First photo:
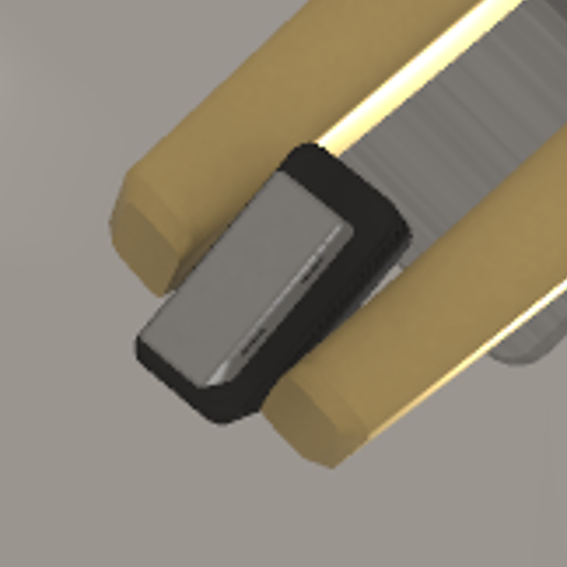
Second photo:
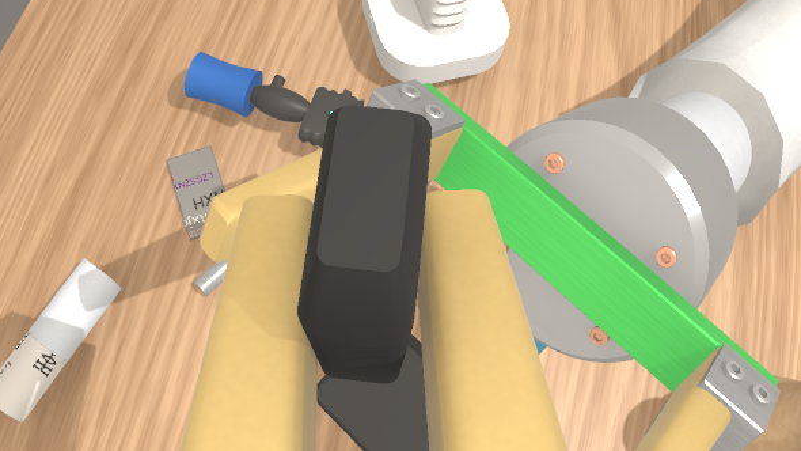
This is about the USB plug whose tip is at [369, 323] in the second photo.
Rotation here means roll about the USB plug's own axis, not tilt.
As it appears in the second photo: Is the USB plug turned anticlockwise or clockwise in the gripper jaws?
Clockwise
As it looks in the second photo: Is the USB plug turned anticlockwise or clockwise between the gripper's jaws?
Clockwise
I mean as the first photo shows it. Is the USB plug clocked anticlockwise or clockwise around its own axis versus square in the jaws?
Anticlockwise
